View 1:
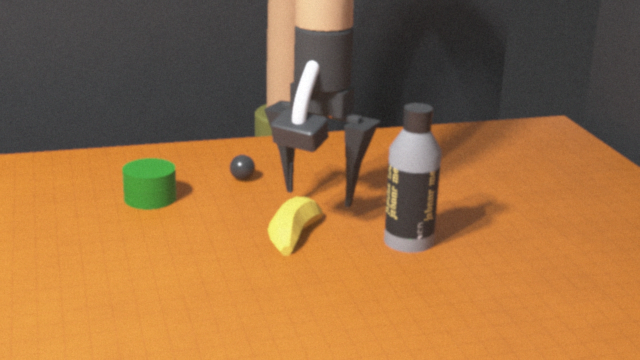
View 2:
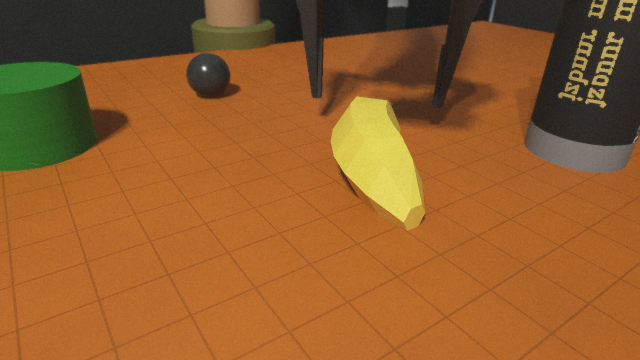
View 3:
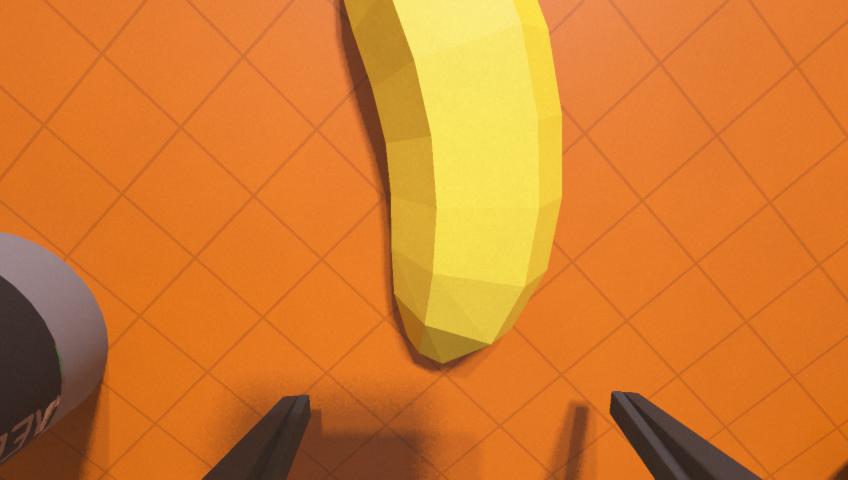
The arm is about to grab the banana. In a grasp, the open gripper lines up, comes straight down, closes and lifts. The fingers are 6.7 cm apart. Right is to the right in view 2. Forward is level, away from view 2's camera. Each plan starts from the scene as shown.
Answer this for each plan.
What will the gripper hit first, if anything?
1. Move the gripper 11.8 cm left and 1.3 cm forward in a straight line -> Nothing
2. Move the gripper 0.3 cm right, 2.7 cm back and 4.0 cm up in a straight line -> Nothing
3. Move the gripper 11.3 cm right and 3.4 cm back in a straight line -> The bottle
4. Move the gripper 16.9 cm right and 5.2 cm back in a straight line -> The bottle
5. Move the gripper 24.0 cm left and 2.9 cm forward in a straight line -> Nothing
